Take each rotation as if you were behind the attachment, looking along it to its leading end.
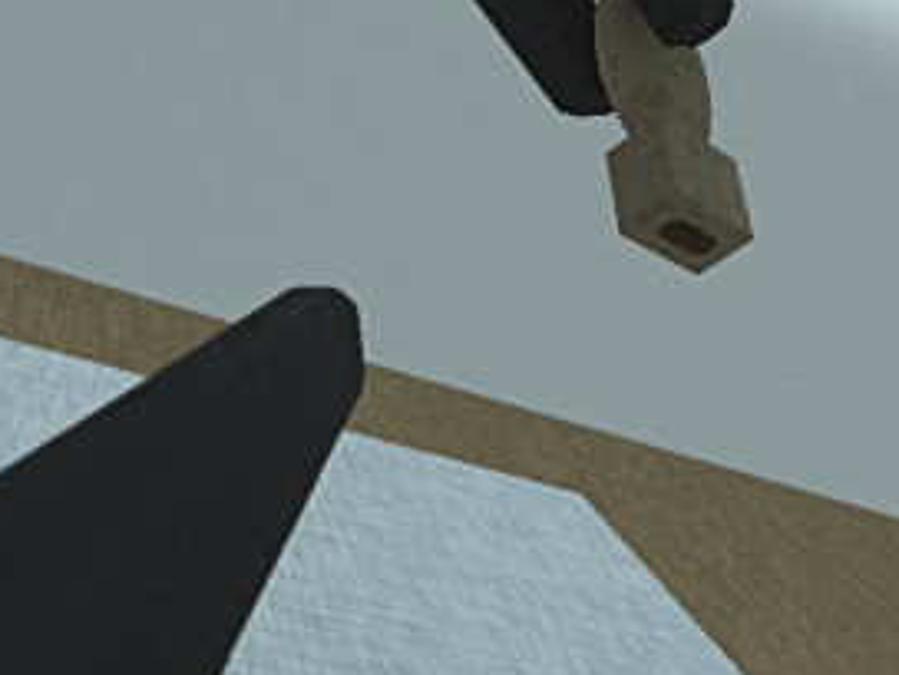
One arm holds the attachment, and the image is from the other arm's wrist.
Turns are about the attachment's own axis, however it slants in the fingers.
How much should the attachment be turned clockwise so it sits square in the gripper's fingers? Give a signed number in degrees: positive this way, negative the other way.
2
